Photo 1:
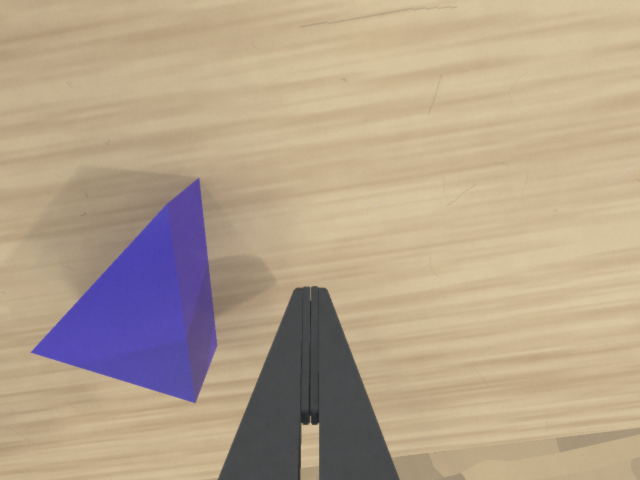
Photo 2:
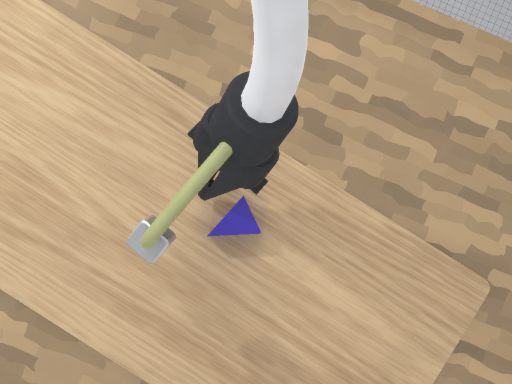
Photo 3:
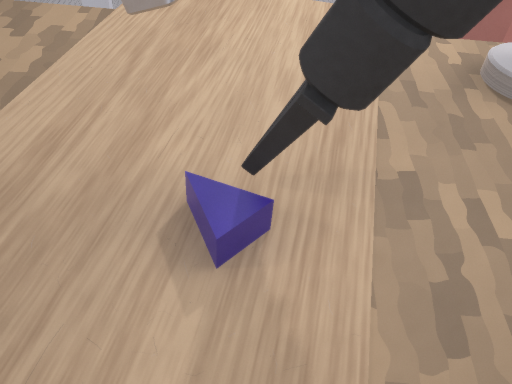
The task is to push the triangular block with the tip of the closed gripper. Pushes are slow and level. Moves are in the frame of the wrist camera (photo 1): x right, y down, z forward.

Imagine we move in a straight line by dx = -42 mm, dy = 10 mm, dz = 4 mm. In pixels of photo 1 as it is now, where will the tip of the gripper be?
(167, 327)

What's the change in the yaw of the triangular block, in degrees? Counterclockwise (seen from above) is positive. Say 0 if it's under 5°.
-31

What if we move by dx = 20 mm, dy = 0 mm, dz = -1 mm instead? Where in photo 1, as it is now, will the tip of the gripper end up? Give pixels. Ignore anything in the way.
(382, 296)

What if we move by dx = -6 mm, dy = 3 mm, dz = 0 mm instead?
(288, 307)

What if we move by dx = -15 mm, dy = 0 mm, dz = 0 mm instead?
(256, 295)

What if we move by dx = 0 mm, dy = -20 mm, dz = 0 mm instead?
(311, 225)

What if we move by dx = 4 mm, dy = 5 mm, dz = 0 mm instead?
(323, 312)
